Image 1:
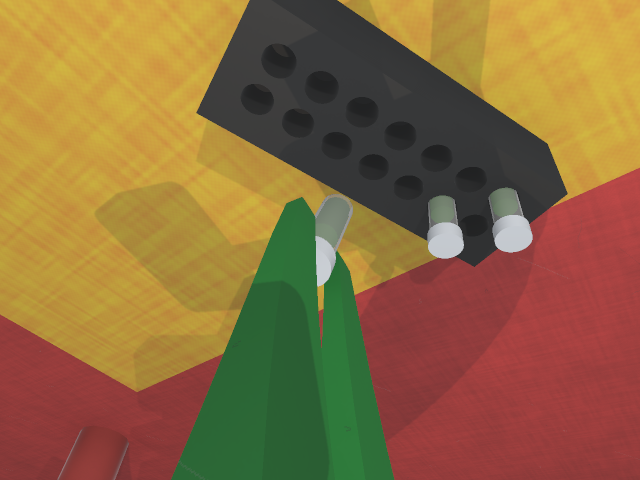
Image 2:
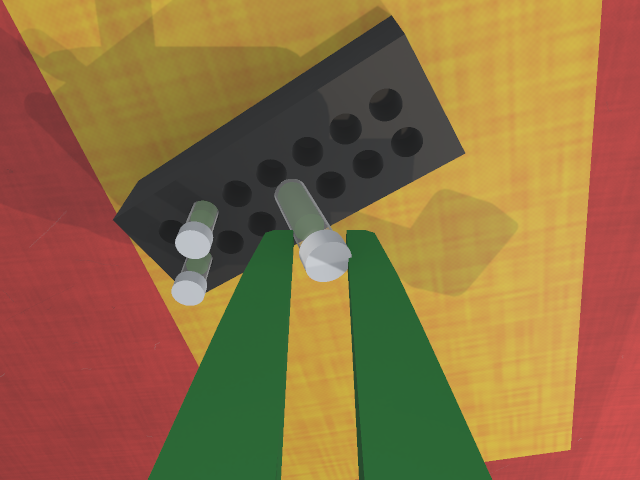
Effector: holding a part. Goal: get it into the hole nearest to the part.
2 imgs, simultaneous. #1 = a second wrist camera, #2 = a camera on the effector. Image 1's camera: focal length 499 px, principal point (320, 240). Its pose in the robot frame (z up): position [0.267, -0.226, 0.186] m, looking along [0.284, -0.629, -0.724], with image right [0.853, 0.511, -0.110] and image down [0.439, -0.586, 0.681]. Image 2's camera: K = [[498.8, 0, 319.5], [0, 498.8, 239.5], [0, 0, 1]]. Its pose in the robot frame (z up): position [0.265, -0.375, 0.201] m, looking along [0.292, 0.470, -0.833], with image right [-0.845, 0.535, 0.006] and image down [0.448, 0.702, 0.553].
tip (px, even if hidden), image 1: (337, 207)
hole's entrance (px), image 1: (336, 146)
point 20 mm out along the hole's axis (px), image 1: (331, 179)
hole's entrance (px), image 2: (307, 151)
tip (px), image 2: (289, 192)
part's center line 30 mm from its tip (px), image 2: (318, 244)
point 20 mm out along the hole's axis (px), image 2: (306, 176)
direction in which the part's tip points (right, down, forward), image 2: [-0.30, -0.53, 0.79]
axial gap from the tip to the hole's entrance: 29 mm
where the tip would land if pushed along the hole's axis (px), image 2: (293, 153)
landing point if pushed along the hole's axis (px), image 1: (344, 156)
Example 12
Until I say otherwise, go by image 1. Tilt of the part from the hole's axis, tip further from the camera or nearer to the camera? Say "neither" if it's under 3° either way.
further
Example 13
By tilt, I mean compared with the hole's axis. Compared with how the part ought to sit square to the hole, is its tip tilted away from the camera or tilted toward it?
Away from the camera
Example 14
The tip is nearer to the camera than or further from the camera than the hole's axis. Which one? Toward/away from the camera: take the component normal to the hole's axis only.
further
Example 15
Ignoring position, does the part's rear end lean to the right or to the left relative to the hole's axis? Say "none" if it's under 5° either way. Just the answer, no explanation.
left
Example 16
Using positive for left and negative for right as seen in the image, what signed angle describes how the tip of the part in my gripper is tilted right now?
-9°
